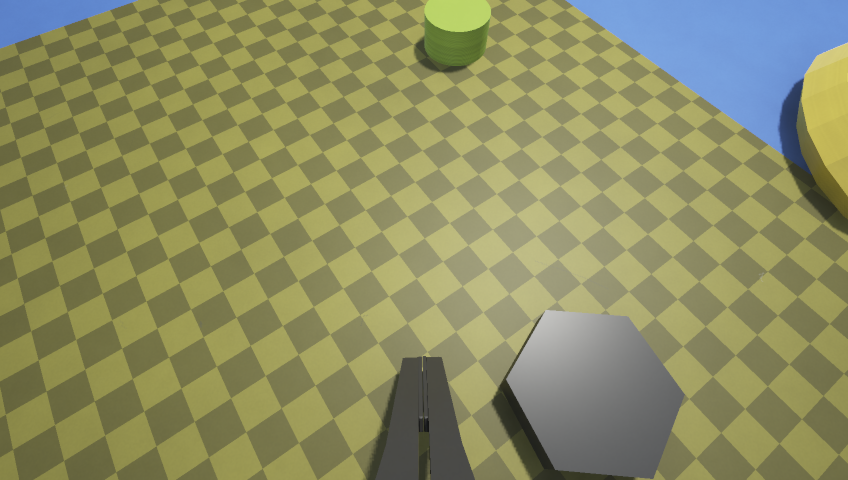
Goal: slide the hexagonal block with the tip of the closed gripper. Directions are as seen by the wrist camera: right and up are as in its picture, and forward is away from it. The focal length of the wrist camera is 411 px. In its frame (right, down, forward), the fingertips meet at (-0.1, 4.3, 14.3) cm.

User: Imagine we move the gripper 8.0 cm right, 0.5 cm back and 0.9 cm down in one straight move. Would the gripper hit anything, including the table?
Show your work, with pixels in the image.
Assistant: Path of the gripper's tip: (422, 362) to (659, 394)
Height above the table: 0.7 cm to 0.7 cm
After 2.1 cm, a finger hits the hexagonal block at (507, 379).
Answer: Yes.

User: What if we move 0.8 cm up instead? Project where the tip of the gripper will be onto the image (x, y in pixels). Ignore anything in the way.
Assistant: (422, 340)
